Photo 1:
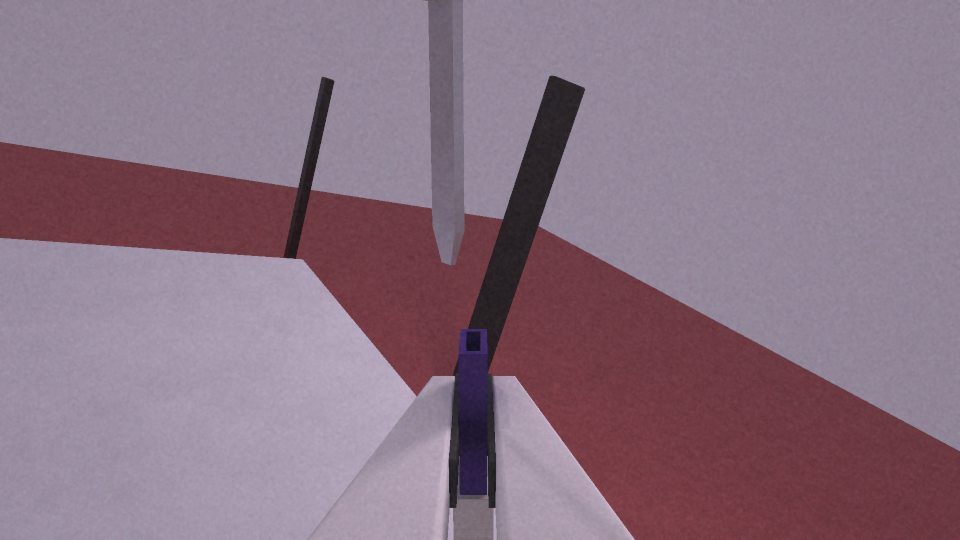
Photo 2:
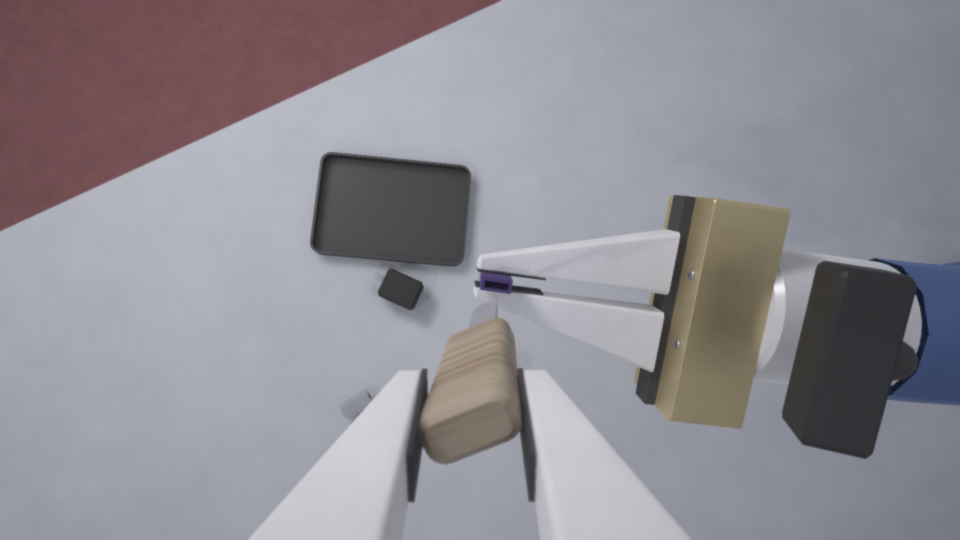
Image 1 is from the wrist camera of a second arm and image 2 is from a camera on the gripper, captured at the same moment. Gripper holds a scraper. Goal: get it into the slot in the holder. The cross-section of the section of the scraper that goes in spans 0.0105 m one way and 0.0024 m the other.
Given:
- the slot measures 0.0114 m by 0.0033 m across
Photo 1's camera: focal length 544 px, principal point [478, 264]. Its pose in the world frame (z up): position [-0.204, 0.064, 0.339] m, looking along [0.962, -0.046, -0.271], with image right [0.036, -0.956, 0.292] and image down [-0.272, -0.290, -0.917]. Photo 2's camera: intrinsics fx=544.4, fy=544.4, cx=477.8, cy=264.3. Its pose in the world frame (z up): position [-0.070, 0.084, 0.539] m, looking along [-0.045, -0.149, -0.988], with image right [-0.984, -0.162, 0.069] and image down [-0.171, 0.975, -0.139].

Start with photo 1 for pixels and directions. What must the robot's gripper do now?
Swing the scraper's rear end 2.7° to the near side, pivoting on its tip. Twist it 31.7° clockwise, as seen from its rear end. Move the scraper 5.5 mm right and 4.6 mm to the near side. Then slide it straight in.

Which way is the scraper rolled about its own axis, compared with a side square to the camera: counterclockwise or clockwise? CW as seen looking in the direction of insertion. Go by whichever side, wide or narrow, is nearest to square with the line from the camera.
Counterclockwise

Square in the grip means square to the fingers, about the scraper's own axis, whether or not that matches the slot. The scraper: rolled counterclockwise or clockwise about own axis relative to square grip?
Counterclockwise
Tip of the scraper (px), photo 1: [448, 263]
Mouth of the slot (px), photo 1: [473, 340]
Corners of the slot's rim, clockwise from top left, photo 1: [466, 331], [480, 331], [480, 351], [465, 351]
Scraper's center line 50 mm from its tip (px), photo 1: [445, 26]
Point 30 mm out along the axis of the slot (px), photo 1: [472, 209]
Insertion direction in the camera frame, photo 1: [0.00, 0.97, 0.26]
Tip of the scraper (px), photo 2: [486, 304]
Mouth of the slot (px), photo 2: [496, 285]
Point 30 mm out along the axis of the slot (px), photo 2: [499, 299]
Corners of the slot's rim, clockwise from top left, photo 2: [484, 280], [509, 283], [508, 290], [483, 287]
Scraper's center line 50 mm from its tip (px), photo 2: [481, 335]
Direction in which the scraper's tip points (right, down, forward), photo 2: [0.04, -0.14, 0.99]
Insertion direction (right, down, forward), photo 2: [0.00, -0.15, 0.99]
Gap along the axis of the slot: 16.9 mm
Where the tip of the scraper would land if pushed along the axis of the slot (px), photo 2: [485, 296]
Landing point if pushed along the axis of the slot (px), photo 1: [449, 333]

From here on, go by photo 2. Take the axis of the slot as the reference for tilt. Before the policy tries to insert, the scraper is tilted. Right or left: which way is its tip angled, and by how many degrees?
Right, 2.7 degrees

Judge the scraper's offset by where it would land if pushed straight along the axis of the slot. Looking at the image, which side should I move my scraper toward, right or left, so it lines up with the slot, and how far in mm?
Right, 5.1 mm

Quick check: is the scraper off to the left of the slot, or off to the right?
It's off to the left.
